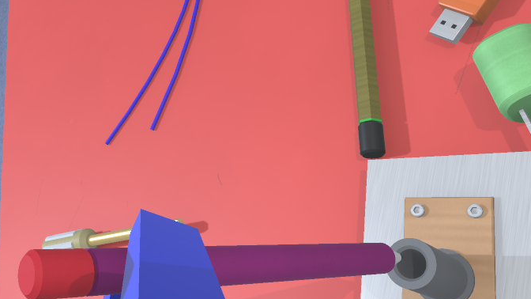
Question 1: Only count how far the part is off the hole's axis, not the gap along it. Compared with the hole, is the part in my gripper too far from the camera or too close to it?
It's too close to the camera.
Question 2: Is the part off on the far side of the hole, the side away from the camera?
No
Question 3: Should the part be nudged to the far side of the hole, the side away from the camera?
Yes
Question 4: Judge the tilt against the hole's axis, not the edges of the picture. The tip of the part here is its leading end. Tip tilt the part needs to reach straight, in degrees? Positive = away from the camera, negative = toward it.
+3°
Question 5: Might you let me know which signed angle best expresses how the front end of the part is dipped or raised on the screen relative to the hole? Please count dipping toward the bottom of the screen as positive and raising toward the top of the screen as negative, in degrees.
-14°
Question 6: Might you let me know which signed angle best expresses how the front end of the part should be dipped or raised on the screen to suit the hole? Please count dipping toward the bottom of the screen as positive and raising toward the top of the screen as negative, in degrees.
+14°
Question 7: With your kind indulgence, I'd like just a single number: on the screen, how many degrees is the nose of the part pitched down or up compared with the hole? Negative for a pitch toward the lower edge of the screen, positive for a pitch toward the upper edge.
+14°
